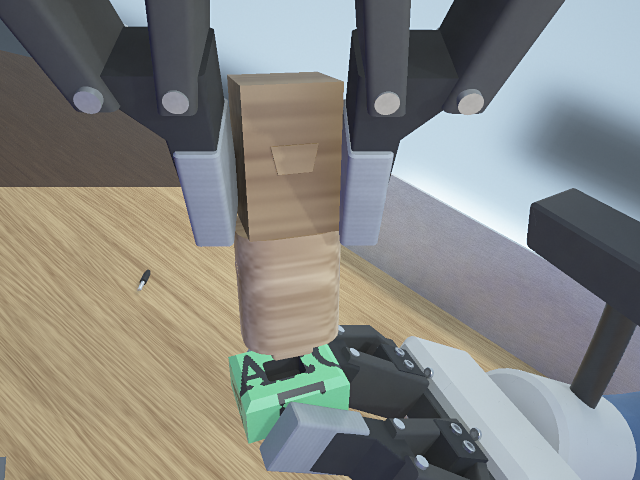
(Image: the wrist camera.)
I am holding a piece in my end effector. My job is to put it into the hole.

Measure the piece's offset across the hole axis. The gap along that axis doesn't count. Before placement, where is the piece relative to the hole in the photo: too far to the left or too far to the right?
It's too far to the right.
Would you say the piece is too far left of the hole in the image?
No
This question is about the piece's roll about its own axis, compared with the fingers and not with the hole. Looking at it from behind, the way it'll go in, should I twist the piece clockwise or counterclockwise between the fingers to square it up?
clockwise
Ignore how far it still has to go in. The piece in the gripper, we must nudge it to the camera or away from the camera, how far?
Away from the camera, 7.0 mm.
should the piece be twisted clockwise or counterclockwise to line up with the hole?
counterclockwise
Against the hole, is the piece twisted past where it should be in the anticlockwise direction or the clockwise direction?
clockwise
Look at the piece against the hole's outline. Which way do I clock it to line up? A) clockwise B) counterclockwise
B
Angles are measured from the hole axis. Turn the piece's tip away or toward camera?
away
